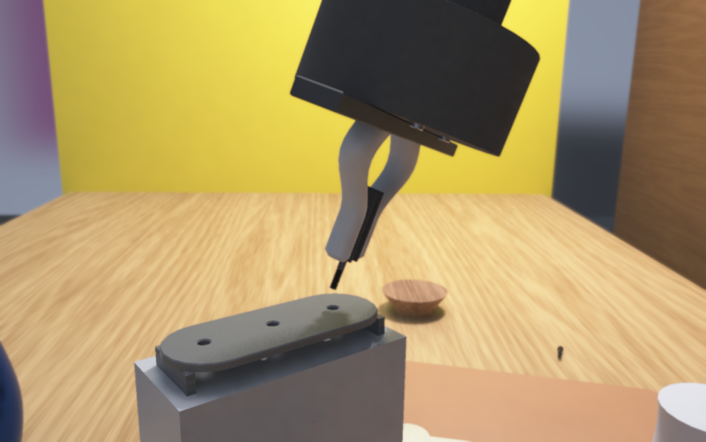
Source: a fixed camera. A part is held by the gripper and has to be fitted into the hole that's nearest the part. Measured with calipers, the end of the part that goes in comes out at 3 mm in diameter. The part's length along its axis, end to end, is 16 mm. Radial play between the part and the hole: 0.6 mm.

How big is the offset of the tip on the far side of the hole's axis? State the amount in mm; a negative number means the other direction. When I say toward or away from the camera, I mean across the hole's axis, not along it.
2

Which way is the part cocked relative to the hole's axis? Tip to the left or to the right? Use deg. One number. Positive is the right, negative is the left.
-20

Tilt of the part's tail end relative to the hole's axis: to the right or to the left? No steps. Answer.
right

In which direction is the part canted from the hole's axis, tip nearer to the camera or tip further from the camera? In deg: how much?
nearer, 4°

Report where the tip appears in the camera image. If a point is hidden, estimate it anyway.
x=332, y=288

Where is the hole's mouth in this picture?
x=332, y=307

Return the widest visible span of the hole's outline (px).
11 px

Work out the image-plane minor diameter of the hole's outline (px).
4 px

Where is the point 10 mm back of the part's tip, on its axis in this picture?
x=342, y=264

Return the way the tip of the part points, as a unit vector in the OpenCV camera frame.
[-0.35, 0.92, 0.15]

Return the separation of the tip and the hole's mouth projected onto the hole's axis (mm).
7 mm

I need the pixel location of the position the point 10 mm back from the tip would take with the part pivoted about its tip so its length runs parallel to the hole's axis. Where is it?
x=332, y=263

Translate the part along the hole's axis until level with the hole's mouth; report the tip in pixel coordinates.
x=332, y=305

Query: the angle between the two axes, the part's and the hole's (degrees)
20°
